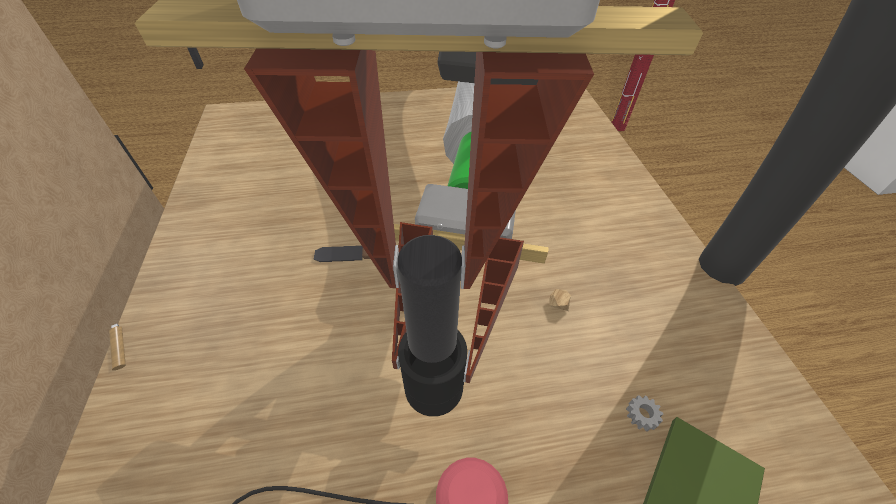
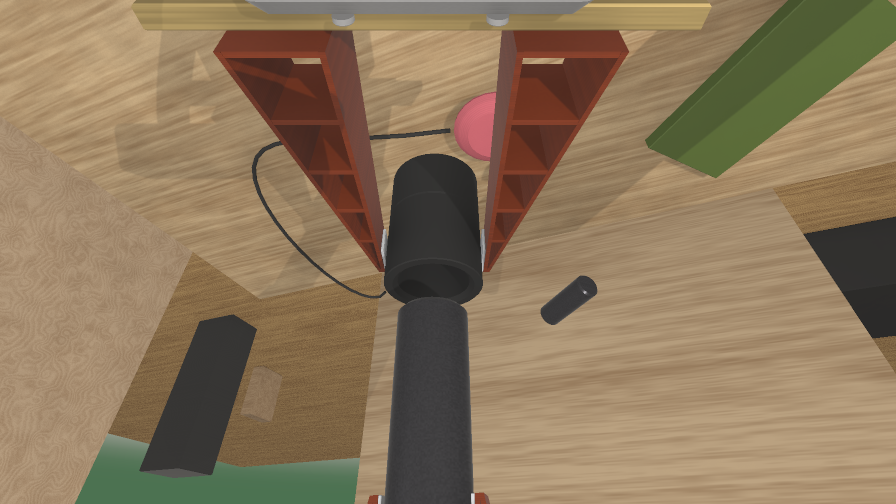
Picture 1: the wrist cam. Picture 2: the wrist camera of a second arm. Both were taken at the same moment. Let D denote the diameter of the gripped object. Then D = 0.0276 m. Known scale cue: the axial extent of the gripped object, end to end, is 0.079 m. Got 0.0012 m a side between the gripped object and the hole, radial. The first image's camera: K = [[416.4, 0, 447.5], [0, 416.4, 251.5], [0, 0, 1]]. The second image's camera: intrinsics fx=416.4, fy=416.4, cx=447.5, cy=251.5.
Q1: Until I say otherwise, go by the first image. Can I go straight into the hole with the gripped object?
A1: Yes. It's lined up and straight, so push it straight in.
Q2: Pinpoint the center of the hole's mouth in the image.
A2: (432, 350)
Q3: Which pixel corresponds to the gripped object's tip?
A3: (432, 341)
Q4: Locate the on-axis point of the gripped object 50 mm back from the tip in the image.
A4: (430, 293)
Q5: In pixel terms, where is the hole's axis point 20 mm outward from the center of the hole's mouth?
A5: (432, 334)
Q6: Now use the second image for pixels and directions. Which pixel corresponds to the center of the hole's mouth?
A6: (433, 286)
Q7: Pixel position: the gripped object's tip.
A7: (432, 311)
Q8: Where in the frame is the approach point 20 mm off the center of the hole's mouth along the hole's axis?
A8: (432, 331)
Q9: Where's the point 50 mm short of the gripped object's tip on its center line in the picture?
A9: (430, 447)
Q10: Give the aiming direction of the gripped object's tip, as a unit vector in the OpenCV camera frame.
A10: [0.00, -0.82, 0.57]
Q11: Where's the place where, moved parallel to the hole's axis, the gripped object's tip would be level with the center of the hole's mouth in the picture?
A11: (433, 286)
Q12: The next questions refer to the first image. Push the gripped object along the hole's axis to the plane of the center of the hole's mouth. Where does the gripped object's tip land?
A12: (432, 350)
